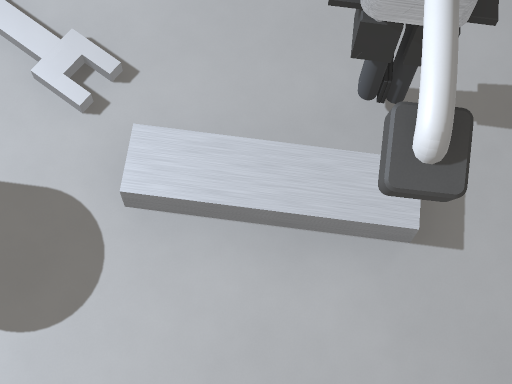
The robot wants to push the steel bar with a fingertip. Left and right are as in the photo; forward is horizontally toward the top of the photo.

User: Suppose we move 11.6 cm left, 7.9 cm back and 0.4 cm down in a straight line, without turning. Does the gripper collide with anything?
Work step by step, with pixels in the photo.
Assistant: Path of the gripper's tip: (381, 89) to (189, 209)
Height above the table: 1.5 cm to 1.1 cm
After 6.0 cm, a finger hits the steel bar at (315, 153).
Answer: Yes
